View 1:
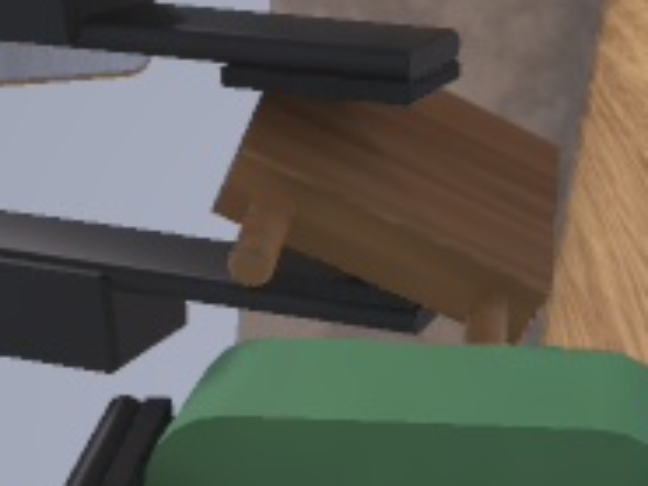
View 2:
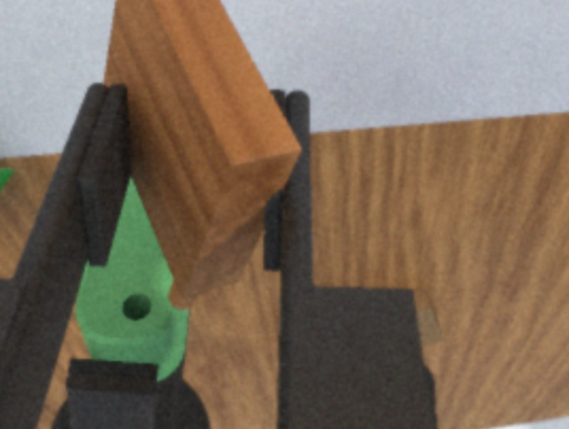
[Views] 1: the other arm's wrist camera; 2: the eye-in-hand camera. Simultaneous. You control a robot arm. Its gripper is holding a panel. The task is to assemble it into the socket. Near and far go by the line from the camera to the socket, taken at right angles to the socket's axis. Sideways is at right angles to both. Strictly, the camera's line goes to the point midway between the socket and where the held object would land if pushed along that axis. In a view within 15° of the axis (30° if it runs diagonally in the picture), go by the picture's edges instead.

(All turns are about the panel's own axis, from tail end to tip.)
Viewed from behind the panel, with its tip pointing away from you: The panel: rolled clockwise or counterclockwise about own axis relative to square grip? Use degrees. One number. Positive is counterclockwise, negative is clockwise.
+27.1
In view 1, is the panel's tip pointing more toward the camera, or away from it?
toward
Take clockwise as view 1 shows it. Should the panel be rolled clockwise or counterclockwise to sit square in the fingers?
counterclockwise
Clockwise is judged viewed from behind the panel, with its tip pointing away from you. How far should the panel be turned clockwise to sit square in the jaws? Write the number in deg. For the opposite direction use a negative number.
+27.1
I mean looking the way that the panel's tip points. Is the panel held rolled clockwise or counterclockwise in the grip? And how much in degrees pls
27.1° counterclockwise
